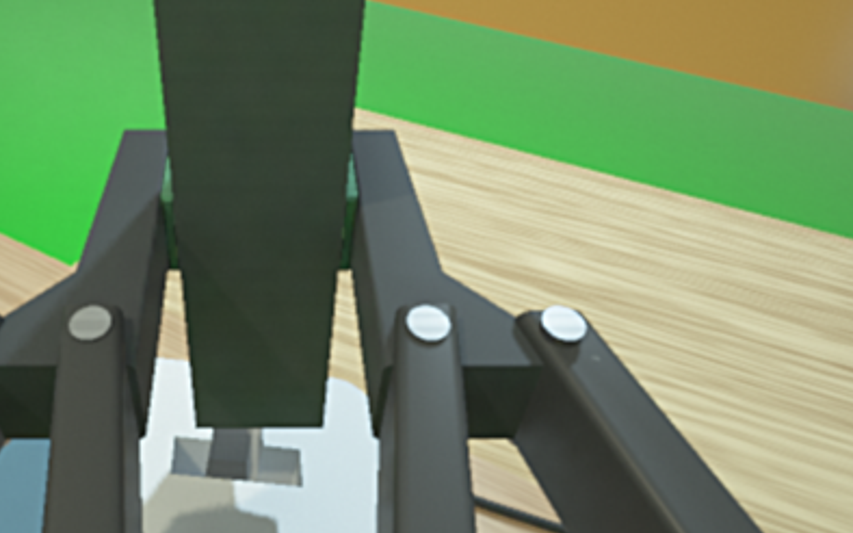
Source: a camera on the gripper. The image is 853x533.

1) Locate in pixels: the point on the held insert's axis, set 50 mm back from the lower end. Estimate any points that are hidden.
[259, 178]
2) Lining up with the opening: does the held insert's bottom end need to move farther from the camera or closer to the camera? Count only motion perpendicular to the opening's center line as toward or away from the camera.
farther
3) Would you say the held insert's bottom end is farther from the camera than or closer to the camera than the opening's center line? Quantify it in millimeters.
closer, 1.1 mm
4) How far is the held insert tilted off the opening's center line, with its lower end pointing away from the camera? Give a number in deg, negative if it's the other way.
16
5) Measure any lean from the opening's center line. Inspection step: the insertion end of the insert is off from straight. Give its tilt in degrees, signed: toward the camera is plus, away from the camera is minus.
-16°
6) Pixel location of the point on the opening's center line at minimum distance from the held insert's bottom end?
[250, 367]
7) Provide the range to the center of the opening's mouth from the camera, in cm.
16.4 cm
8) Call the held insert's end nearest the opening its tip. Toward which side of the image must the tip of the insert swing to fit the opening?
Left
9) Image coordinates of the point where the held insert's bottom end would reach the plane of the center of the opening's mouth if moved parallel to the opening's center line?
[246, 436]
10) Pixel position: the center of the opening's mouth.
[237, 430]
